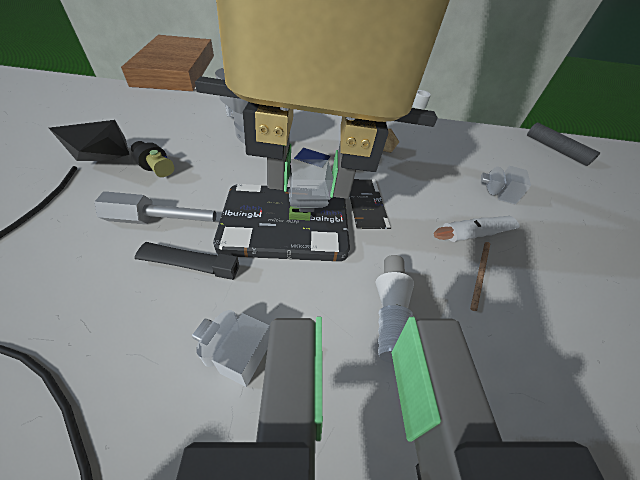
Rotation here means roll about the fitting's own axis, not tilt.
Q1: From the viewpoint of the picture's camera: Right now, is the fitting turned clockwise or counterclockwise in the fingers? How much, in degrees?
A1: counterclockwise, 11 deg

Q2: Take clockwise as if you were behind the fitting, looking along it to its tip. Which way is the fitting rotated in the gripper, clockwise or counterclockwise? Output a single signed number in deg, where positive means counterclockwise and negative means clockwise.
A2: 11
